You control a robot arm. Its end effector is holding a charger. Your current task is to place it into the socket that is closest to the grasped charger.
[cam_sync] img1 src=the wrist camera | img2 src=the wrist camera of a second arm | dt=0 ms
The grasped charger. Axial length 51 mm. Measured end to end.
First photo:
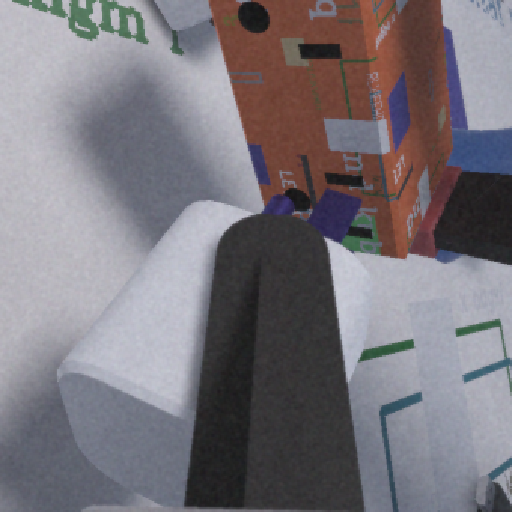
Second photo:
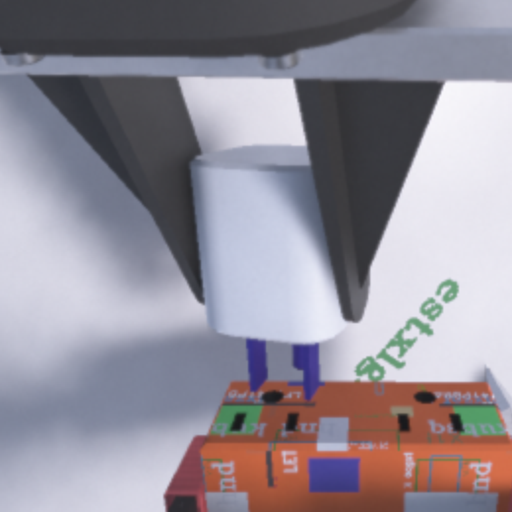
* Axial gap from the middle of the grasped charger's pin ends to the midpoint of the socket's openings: 1.1 cm
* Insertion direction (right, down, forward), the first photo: [0.45, -0.59, 0.68]
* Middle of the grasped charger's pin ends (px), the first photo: (314, 213)
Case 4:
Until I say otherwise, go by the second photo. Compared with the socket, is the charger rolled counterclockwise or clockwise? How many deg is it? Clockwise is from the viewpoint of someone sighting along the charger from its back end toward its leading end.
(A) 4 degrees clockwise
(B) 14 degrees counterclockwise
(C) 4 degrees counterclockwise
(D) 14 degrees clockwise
D
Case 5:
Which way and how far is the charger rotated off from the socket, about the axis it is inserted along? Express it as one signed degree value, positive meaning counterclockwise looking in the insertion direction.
-14°
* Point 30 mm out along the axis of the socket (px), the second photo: (261, 297)
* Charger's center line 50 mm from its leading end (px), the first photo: (169, 456)
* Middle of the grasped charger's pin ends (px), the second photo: (293, 378)
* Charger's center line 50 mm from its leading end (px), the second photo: (284, 159)
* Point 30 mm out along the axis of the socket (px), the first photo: (258, 314)
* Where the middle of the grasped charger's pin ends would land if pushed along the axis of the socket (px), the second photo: (295, 418)
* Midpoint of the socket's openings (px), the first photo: (324, 203)
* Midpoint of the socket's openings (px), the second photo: (268, 409)
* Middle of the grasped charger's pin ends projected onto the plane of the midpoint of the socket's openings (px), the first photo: (336, 176)
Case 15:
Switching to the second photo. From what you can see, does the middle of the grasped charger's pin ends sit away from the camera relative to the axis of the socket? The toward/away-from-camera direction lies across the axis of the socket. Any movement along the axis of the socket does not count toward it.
No
